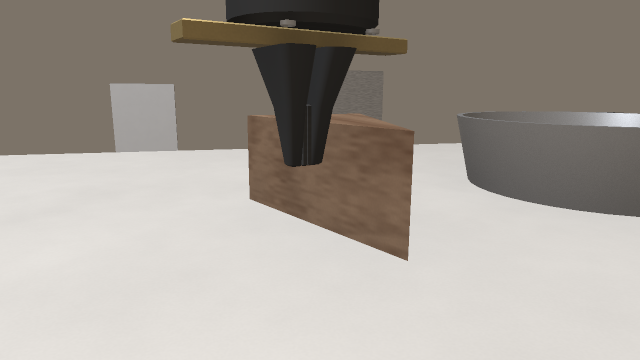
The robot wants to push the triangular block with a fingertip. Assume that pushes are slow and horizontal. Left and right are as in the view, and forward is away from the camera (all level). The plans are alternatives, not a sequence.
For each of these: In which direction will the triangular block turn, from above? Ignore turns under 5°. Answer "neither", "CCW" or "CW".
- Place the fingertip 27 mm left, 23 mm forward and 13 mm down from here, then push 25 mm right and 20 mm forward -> CW
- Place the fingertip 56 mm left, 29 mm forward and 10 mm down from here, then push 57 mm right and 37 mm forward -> CW
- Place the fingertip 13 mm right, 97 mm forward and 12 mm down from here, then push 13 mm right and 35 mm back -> CW
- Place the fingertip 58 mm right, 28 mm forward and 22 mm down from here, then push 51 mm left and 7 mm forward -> neither
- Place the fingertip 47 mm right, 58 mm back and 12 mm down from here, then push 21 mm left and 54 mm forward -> neither
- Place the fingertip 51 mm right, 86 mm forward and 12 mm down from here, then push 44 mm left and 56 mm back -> CCW
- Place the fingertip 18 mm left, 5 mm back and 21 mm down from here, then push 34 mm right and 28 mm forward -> CCW
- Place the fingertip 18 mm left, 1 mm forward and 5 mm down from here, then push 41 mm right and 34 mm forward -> CCW
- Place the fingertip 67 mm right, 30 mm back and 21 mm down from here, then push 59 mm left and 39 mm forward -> CW
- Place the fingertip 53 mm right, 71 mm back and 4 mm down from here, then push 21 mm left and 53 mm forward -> neither
